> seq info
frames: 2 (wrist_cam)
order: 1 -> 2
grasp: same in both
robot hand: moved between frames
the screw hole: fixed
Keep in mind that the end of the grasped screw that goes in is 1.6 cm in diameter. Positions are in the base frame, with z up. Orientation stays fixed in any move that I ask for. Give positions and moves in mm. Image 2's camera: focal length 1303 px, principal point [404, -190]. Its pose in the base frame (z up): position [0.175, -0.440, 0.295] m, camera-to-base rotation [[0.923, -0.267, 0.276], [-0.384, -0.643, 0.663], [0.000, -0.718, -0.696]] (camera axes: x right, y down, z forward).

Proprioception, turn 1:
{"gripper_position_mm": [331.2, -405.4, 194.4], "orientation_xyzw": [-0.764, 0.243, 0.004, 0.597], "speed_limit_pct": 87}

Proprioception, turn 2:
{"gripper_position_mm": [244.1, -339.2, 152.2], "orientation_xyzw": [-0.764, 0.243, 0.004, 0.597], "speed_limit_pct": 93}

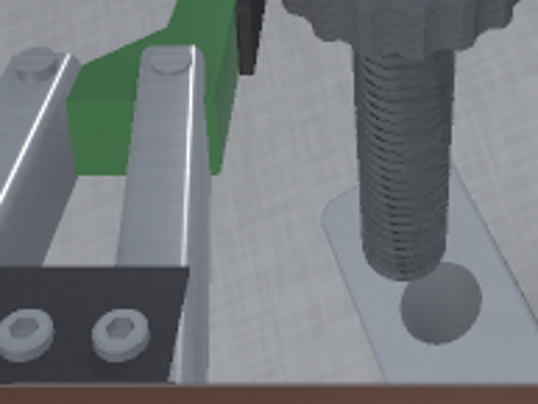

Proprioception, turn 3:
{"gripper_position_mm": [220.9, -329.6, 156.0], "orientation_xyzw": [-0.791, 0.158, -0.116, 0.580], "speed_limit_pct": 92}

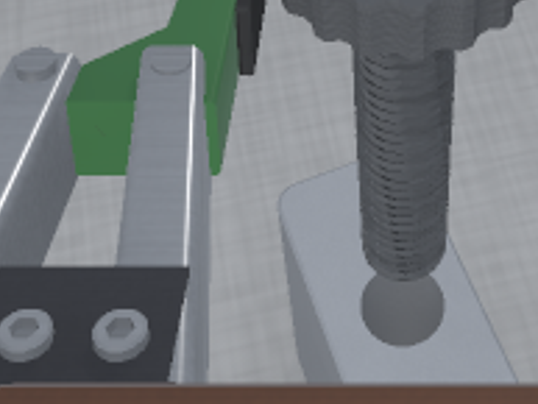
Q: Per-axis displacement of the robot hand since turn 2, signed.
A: [-23.2, 9.6, 3.8]
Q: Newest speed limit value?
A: 92%
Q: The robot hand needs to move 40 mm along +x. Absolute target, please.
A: [260.9, -329.6, 156.0]
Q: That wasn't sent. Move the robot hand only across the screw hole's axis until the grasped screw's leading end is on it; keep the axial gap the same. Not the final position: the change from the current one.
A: [-0.3, 0.2, 0.0]
